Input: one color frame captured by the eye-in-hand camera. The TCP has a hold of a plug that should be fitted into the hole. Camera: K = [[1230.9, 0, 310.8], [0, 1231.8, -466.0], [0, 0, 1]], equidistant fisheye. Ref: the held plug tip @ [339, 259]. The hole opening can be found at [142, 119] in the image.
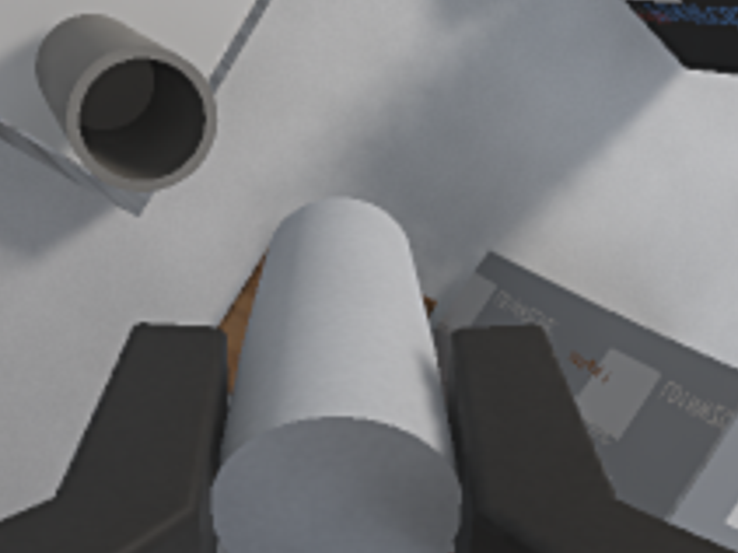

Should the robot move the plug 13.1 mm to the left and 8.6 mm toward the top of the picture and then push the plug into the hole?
No. Tilt the plug's back end 18° to the right and 11° toward the top of the picture, pivoting on its tip. Then make that move, and guide it straight in.
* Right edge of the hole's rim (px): [205, 119]
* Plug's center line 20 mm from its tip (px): [338, 353]
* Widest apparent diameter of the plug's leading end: 143 px
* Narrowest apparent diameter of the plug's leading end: 120 px
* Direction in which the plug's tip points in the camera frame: [0.02, 0.12, 0.99]
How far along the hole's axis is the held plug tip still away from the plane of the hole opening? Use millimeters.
Unclear from nearly end-on: about 33 to 51 mm. A look from the side would settle it.
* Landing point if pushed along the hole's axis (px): [235, 176]
